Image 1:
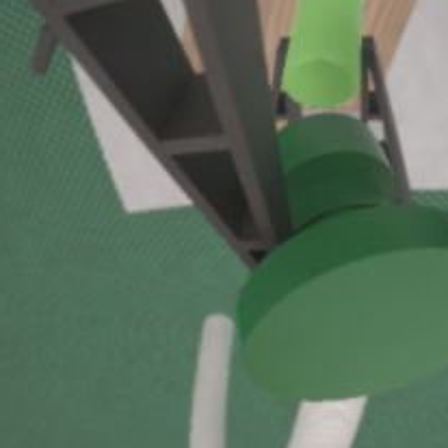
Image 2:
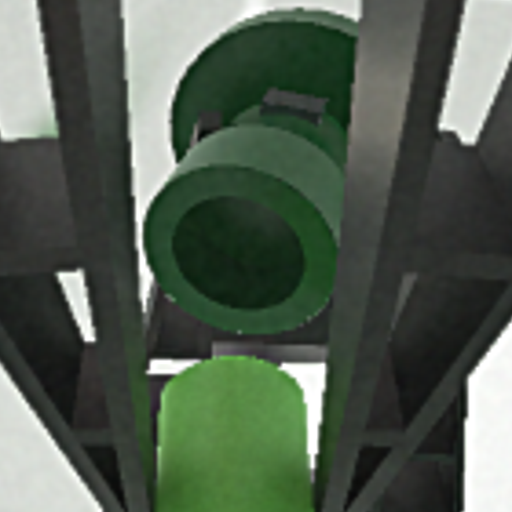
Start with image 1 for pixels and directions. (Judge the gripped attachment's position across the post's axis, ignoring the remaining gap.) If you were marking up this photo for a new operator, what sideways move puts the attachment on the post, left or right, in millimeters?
Left, 2.0 mm
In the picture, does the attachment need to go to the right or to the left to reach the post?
It needs to go to the left.
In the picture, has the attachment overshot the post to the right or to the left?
It has overshot to the right.
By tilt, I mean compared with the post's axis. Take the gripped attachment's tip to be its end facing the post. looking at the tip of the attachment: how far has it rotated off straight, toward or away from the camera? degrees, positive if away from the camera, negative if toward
+10°
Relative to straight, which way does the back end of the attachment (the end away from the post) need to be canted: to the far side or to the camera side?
Far side
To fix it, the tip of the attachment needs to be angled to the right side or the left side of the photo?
It needs to be angled to the right side.
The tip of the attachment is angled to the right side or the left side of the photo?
It is angled to the left side.
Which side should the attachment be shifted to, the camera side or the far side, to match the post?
The camera side, 8.7 mm.
